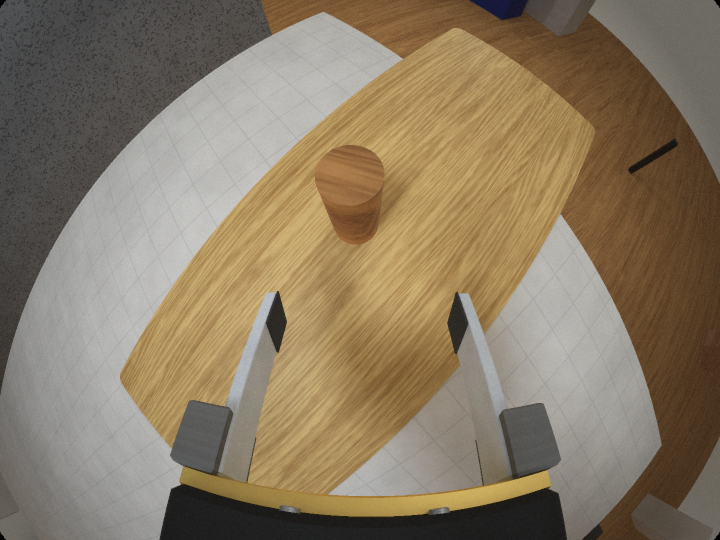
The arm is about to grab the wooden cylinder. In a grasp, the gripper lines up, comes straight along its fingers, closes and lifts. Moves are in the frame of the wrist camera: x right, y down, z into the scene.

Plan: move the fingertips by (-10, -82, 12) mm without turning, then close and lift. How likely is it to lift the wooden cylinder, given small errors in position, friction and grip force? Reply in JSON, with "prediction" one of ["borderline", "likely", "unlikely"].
{"prediction": "borderline"}
